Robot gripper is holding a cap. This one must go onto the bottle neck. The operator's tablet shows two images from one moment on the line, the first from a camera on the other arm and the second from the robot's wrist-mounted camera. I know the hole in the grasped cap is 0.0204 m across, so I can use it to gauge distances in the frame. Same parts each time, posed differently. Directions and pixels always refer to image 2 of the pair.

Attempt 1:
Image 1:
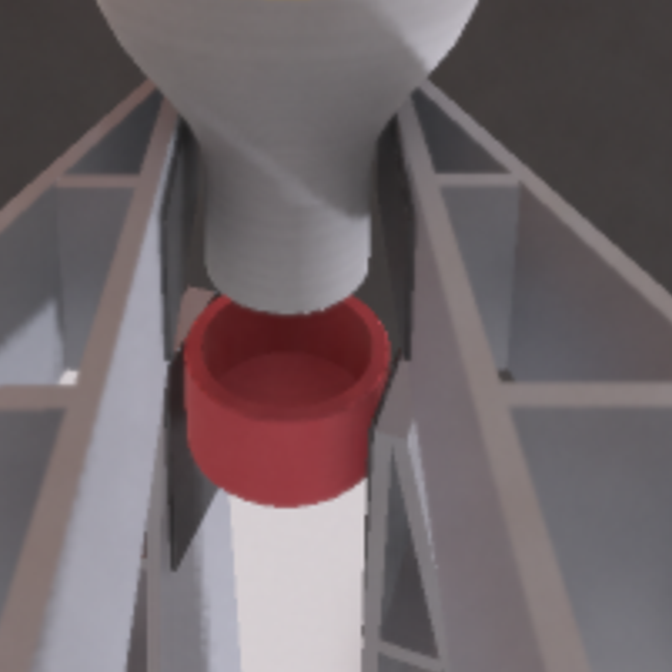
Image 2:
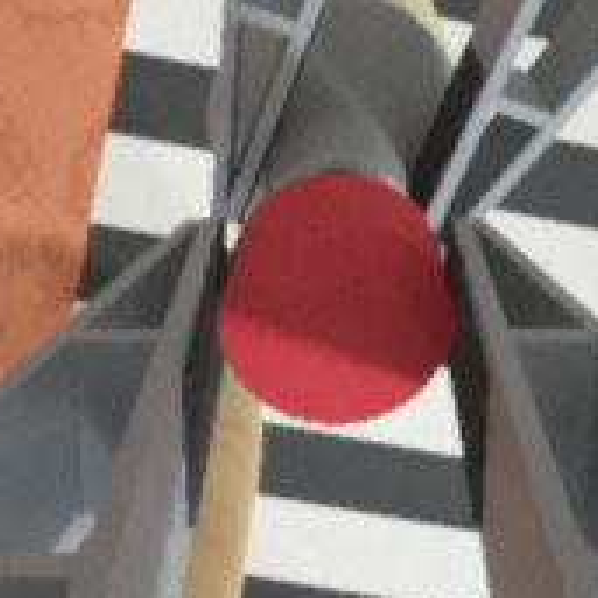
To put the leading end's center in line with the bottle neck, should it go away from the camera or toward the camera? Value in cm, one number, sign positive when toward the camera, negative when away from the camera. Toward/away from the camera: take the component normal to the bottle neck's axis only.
0.0

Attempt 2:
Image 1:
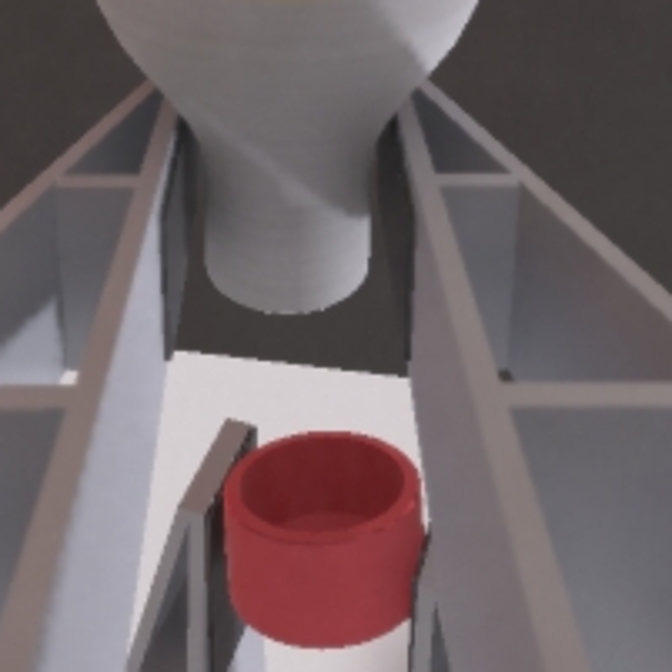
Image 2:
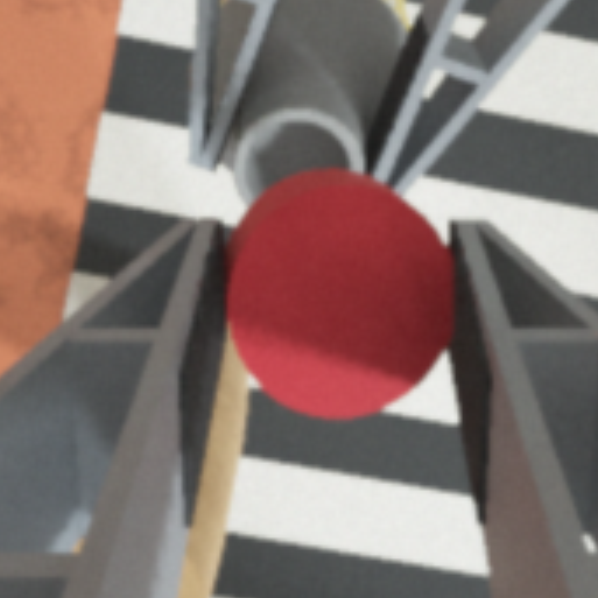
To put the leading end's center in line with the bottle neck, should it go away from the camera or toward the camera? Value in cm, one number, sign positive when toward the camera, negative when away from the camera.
0.0

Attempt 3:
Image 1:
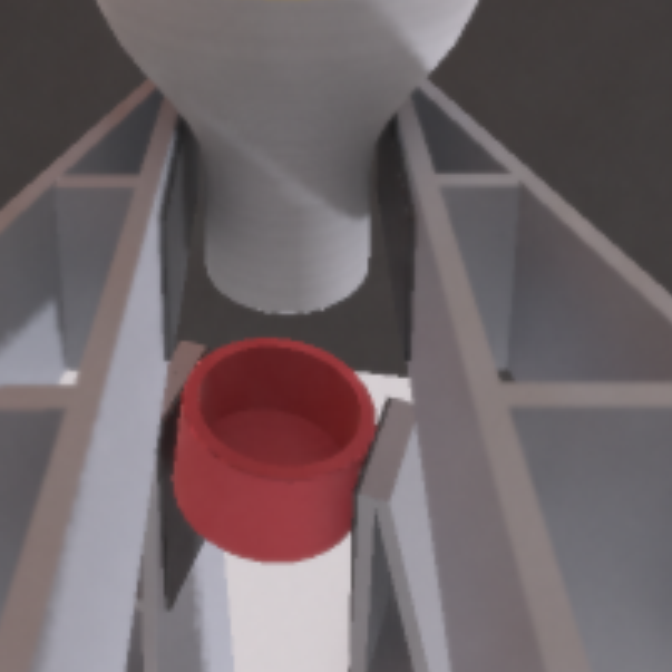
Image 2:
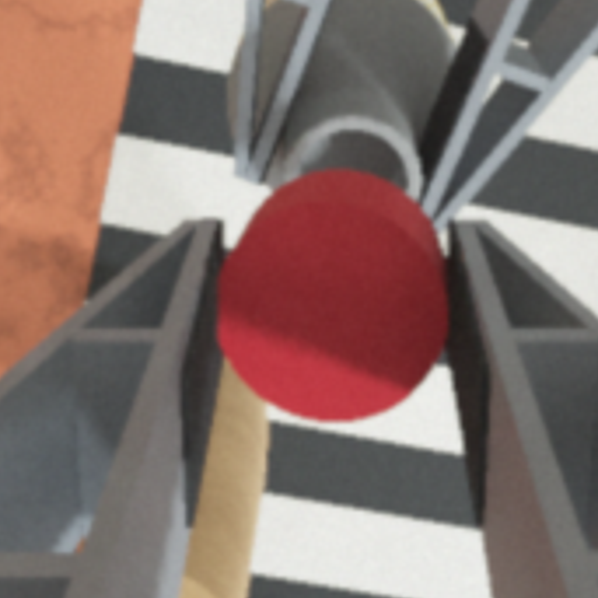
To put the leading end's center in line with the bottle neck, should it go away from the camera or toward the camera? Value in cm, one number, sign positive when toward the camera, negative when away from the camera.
+0.2

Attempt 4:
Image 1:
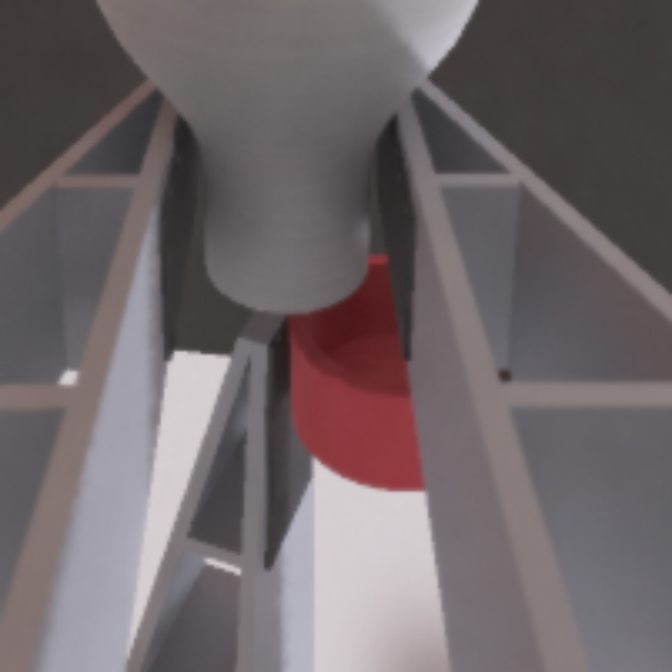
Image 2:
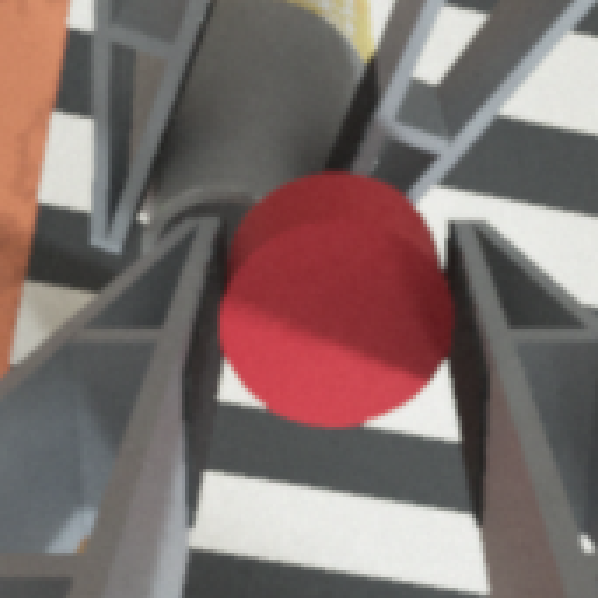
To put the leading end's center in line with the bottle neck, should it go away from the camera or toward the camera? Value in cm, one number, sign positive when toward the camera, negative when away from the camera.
-0.2
